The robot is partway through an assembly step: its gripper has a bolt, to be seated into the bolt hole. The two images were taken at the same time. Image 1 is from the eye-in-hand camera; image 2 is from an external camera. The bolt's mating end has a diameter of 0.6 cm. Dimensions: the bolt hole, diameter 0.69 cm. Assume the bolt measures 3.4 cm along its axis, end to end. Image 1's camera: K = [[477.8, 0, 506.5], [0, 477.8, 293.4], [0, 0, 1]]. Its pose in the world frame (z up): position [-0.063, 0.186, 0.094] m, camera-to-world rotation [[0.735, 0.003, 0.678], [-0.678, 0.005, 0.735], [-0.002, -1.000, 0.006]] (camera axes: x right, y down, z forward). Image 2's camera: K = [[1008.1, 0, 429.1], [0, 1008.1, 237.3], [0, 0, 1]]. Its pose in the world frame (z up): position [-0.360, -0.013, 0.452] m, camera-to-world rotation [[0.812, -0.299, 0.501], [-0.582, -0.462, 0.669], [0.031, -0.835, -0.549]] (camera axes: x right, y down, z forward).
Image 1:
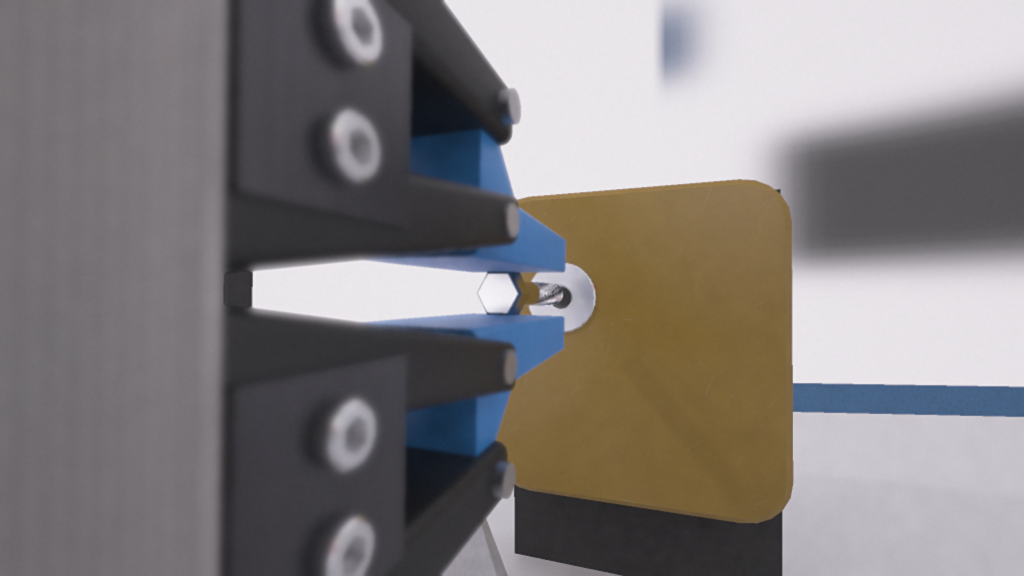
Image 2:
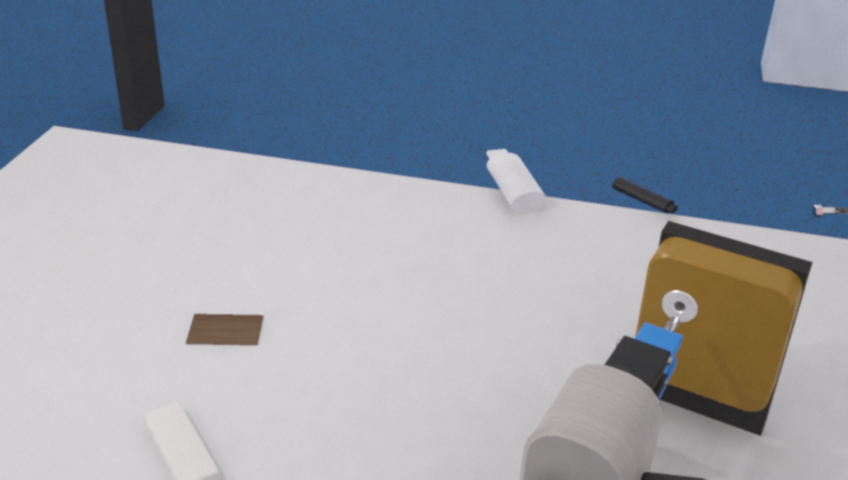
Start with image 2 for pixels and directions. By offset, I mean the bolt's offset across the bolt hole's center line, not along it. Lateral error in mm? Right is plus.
2 mm

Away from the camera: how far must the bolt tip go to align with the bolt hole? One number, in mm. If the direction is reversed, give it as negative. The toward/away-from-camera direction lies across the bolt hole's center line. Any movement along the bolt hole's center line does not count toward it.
+1

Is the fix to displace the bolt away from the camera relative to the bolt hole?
Yes
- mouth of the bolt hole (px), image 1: x=560, y=297
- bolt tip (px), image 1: x=553, y=294
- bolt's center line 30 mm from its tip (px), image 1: x=505, y=293
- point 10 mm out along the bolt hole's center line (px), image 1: x=550, y=297
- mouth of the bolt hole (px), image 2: x=679, y=307
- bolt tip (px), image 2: x=675, y=320
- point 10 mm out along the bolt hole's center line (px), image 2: x=674, y=315
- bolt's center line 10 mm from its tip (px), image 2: x=669, y=328
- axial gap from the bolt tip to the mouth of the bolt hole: 15 mm
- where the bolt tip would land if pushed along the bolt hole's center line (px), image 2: x=683, y=306
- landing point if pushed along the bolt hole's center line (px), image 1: x=566, y=294

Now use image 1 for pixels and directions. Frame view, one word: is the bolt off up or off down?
up

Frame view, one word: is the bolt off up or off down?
up
